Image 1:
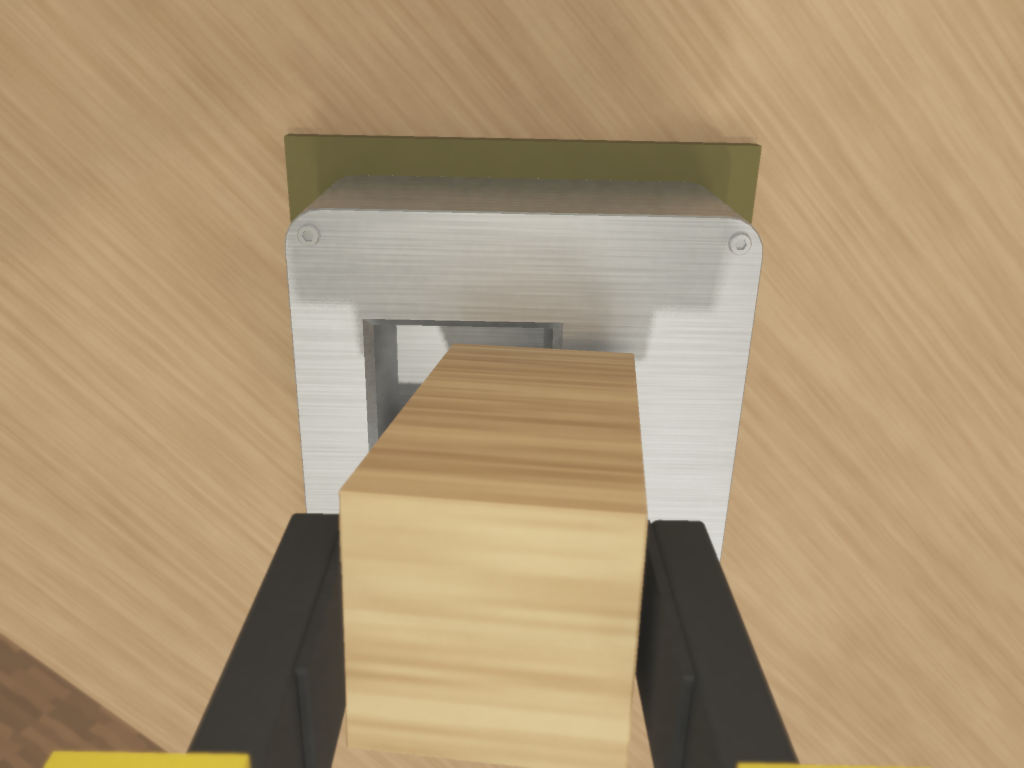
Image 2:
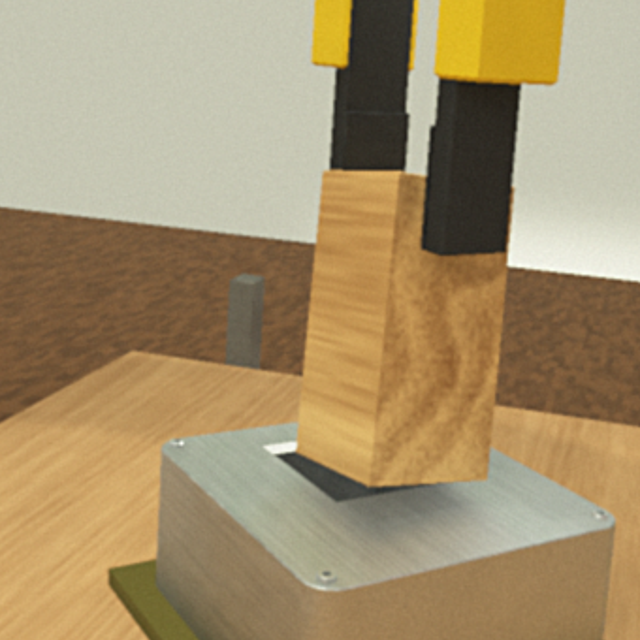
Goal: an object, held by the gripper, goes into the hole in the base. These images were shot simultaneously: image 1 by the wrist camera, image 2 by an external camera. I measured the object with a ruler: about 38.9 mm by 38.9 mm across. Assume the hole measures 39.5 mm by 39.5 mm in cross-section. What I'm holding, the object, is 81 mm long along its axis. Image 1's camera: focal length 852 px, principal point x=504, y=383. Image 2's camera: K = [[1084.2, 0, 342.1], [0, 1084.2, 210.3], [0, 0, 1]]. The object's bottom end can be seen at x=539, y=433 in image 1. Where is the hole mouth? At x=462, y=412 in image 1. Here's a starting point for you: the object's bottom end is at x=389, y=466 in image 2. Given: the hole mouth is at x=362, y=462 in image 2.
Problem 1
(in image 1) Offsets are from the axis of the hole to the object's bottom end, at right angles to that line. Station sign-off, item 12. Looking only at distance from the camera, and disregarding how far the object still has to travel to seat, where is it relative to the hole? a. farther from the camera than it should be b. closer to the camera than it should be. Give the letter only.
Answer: a
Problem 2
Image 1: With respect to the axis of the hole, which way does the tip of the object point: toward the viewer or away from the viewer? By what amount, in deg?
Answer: 6 degrees away
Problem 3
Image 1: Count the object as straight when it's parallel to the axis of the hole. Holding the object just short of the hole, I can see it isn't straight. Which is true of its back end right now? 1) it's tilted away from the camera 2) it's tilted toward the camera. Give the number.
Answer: 2
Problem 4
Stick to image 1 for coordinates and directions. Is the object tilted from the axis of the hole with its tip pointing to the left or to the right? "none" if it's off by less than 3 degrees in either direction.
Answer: right
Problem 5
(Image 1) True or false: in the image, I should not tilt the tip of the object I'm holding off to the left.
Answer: False
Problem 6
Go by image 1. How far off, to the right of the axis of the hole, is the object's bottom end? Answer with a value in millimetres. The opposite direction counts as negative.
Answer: 17.2
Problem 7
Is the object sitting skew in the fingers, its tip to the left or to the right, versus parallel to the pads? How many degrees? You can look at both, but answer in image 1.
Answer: 7 degrees right
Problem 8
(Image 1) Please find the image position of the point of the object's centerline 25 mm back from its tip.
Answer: x=528, y=476
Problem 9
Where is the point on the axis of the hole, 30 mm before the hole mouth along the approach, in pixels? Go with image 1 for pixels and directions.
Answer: x=455, y=476
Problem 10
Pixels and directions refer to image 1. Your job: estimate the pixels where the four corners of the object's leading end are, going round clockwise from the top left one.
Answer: x=453, y=342, x=634, y=353, x=622, y=520, x=452, y=507
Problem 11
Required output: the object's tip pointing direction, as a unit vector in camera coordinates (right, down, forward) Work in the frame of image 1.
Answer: [0.12, -0.28, 0.95]
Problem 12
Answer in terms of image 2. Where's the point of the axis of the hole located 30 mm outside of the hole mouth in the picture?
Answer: x=369, y=364
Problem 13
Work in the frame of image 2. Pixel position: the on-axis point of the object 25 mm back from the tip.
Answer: x=397, y=377
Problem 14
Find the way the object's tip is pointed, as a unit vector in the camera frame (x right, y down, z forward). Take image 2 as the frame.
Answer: [-0.10, 1.00, -0.01]
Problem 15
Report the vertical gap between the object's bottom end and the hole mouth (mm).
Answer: 5.5
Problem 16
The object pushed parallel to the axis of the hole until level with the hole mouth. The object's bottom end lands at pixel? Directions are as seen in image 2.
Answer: x=387, y=485
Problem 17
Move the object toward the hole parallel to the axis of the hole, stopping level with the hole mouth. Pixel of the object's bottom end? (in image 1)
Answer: x=538, y=422
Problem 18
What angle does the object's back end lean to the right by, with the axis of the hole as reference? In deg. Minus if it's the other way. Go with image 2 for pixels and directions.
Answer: 1
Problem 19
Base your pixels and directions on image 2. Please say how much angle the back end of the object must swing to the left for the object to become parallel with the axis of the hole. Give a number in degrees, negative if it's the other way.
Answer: 1
